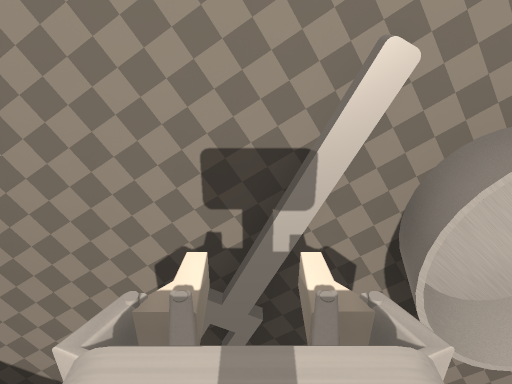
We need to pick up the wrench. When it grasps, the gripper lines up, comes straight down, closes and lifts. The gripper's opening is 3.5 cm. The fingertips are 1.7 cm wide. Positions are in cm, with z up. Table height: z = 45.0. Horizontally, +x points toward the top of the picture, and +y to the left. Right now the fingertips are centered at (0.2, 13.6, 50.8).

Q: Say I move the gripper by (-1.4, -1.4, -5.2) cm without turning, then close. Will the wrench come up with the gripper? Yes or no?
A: Yes

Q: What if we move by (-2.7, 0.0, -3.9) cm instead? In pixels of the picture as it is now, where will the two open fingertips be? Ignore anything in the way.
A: (220, 262) and (288, 262)

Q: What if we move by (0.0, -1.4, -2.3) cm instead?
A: (246, 235) and (325, 235)

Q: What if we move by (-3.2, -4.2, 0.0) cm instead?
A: (311, 327) and (393, 327)

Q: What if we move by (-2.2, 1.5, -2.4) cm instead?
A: (184, 273) and (258, 273)

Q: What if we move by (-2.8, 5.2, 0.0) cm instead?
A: (89, 321) and (172, 321)

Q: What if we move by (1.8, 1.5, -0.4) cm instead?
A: (166, 223) and (260, 223)
